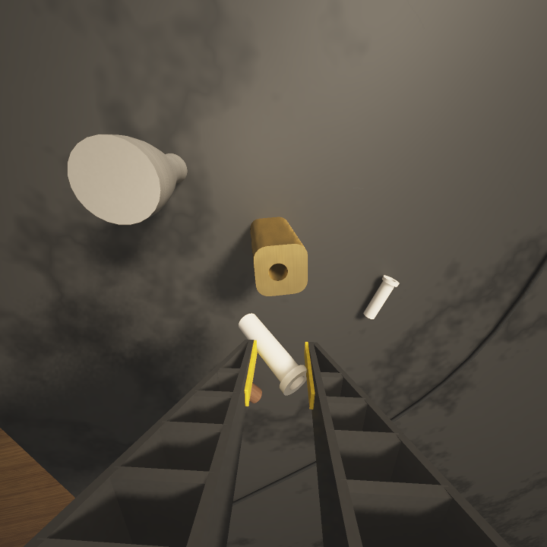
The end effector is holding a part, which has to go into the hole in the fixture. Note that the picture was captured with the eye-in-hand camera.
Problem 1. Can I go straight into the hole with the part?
Not yet. Tilt the part's tail end 28° to the left and 17° toward the viewer, pivoting on its tip. Shift the part 14 mm to the right and 10 mm toward the viewer. Then guide it straight in.
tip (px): [247, 321]
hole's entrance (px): [278, 272]
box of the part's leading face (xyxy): [238, 313, 255, 329]
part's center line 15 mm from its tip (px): [272, 353]
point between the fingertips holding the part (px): [280, 347]
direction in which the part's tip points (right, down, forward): [-0.59, -0.52, 0.62]
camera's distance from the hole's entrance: 9.4 cm
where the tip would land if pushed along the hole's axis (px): [246, 300]
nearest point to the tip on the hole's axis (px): [283, 289]
